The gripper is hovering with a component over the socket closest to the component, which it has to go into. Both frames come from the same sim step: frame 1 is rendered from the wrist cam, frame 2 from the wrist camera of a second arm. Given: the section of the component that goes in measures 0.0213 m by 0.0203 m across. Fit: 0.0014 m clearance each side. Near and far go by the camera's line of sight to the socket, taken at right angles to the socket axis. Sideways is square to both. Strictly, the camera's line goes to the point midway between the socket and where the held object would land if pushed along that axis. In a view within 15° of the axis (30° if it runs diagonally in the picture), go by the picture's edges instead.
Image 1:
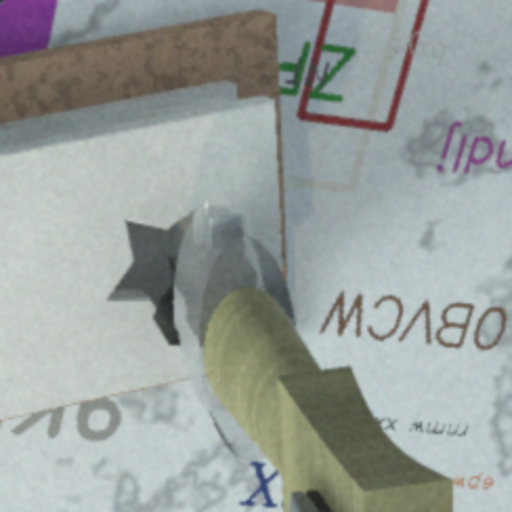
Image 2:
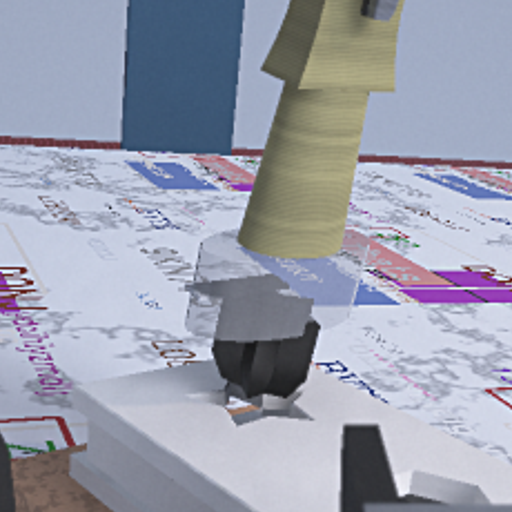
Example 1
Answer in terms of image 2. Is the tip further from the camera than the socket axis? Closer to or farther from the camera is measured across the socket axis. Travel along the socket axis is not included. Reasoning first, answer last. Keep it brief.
Image 2: tip at [256, 383], socket at [255, 400]
Image 1: tip at [196, 282], socket at [170, 265]
Let g be the gap along the axis, d the offset away from image 2's camera, and s the offset to the right in image 2
s ≈ -0.1 mm
In image 2 it looks 3.7 mm out along the axis: 0.92 g + 0.39 d = 3.7
In image 1 it looks 6.0 mm out along the axis: 0.52 g + 0.85 d + 0.08 s = 6.0
Solving: g = 1.4 mm, d = 6.2 mm
=> yes

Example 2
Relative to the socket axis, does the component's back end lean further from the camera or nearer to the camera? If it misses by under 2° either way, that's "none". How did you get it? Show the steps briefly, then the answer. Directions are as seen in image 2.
If it were straight, the component would be seen about 68° from end-on
It's seen about 61° from end-on
Its back end leans 68 - 61 = 7° nearer to the camera, so its tip points further from the camera
=> nearer

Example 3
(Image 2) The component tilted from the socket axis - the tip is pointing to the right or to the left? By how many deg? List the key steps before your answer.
Tip at [256, 383]
50 mm back along its center line: [309, 164]
If it were straight, that would be at [281, 152]
The difference has a component of 28.8 px to the right
At about 5.06 px/mm, that's 28.8 / 5.06 = 5.7 mm
Its back end leans asin(5.7 / 50) = 7° that way, so its tip points to the left
=> 7° left

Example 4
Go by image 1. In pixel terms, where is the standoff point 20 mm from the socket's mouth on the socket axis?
[215, 301]

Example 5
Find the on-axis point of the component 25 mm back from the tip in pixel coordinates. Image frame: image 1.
[233, 333]

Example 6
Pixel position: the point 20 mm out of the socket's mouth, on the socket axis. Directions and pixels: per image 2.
[264, 310]

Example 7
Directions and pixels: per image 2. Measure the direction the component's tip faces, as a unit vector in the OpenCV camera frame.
[-0.22, 0.87, 0.45]

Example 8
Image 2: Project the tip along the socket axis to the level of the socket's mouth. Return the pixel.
[256, 389]

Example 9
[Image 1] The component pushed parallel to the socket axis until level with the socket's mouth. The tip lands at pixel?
[193, 279]

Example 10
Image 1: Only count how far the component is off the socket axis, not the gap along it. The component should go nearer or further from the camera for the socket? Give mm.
Nearer, 6.1 mm.

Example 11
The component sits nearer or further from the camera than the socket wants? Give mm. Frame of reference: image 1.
Further, 6.1 mm.

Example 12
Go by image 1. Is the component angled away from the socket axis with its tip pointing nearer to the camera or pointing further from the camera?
further

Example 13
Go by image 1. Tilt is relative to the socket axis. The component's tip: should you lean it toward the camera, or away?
toward
